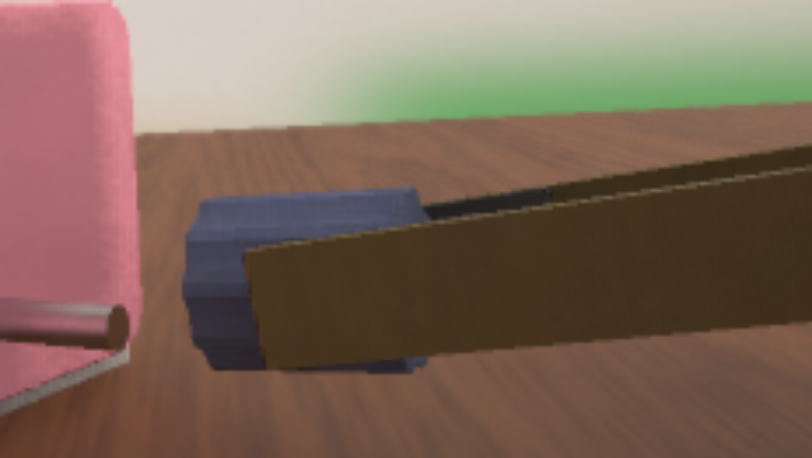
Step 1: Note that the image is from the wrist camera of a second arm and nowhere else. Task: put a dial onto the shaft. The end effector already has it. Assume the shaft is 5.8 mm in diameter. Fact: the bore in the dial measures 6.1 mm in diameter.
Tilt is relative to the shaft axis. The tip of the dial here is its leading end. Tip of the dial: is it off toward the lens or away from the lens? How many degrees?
Toward the lens, 3°

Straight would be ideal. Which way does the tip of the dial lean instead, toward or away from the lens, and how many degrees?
Toward the lens, 3°

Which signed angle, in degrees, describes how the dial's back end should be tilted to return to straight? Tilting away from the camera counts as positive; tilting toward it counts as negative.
-3°

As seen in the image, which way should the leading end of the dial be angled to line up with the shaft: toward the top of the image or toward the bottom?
top

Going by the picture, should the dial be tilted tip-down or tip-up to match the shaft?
tip-up

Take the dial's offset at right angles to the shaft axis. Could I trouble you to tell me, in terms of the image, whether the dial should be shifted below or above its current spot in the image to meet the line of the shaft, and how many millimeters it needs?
Below, 6 mm

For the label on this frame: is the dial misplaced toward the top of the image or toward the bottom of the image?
Top
